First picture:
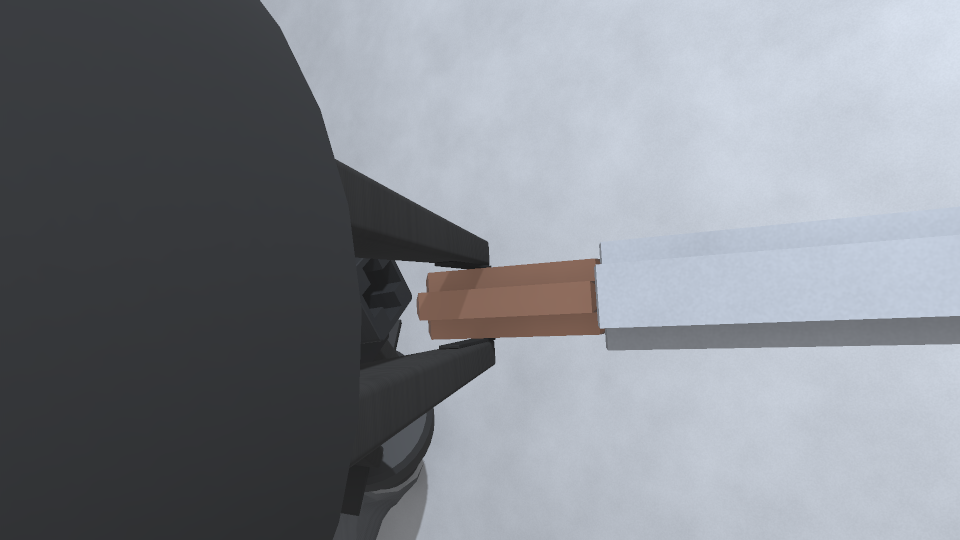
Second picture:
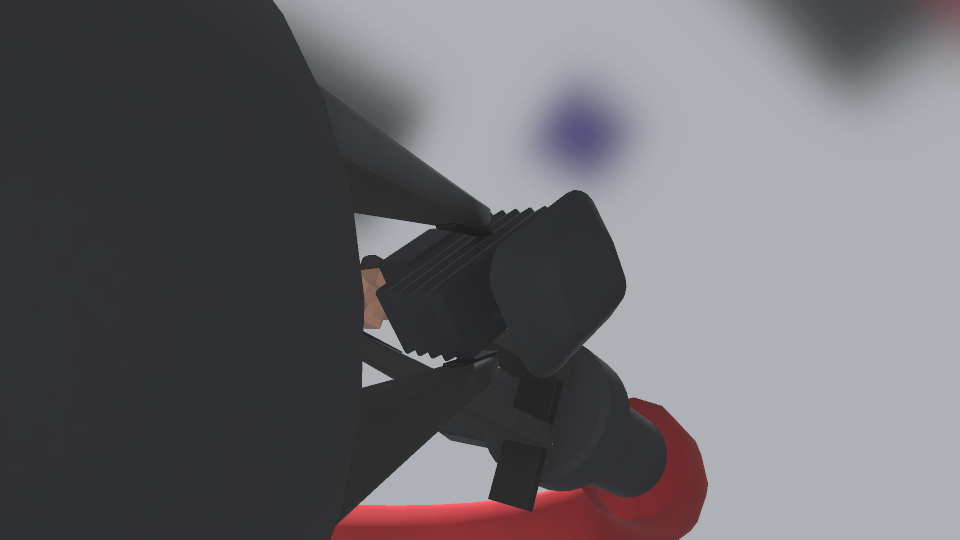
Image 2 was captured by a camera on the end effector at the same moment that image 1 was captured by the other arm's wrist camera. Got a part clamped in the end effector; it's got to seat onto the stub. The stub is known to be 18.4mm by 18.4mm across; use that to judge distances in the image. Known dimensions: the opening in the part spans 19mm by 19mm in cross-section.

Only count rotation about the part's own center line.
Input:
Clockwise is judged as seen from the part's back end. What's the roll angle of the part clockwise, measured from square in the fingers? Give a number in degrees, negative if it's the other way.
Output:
-29
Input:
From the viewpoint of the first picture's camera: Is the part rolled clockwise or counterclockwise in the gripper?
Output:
Clockwise
